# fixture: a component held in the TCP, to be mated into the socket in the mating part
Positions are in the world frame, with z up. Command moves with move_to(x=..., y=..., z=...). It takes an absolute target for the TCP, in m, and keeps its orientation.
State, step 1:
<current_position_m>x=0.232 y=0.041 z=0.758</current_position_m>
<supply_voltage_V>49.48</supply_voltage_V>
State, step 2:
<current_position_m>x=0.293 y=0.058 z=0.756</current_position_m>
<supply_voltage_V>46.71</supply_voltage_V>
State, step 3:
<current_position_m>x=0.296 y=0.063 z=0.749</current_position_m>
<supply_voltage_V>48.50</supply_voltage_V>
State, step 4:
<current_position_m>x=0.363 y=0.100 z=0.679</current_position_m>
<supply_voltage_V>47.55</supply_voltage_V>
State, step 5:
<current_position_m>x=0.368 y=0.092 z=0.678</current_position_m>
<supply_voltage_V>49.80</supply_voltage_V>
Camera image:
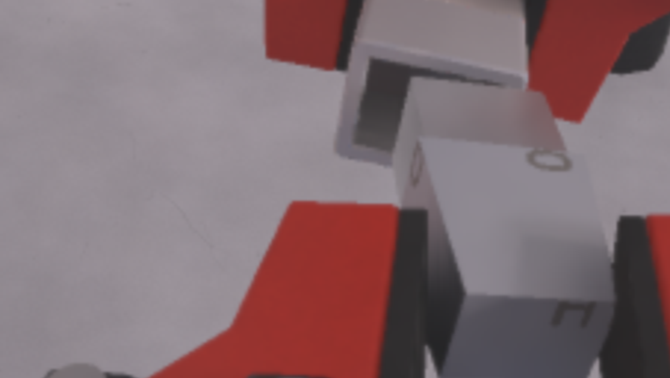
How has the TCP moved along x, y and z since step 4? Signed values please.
x=0.005 y=-0.008 z=-0.001
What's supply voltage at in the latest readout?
49.80 V
